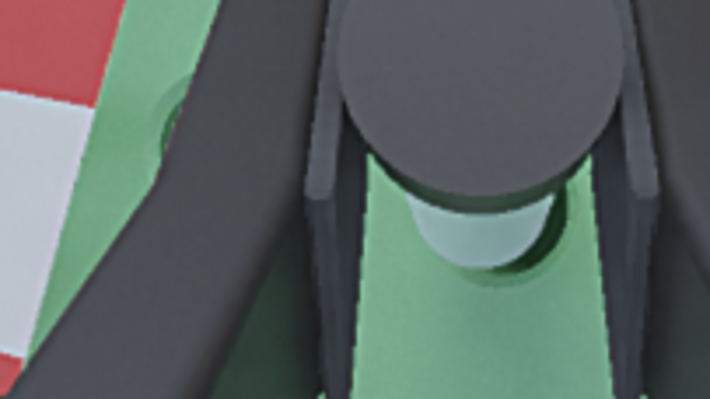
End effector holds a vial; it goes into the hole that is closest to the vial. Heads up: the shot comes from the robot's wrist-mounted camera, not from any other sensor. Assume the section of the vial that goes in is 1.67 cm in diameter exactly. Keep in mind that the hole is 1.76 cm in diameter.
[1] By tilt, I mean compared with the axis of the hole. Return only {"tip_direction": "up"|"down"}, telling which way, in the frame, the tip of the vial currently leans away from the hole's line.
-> {"tip_direction": "down"}
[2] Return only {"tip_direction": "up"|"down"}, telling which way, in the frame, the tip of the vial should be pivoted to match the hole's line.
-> {"tip_direction": "up"}
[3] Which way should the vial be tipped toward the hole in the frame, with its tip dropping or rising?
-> rising
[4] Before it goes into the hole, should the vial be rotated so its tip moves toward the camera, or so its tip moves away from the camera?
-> It should be rotated so its tip moves toward the camera.
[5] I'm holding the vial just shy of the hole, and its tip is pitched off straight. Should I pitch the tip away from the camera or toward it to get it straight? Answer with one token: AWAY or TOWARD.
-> TOWARD
